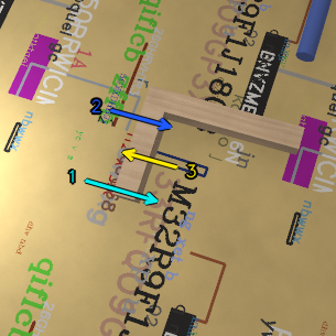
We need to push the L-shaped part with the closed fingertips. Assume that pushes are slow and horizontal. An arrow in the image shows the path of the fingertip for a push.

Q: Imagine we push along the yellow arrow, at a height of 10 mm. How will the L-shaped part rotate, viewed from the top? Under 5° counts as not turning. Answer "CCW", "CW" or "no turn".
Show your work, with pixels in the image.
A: The push goes from [175, 167] to [124, 152].
In the image, it goes mostly left.
The center of mass is at [194, 132].
The push's line passes below the center of mass.
Pushing left, below the center of mass, turns it clockwise.
Answer: CW
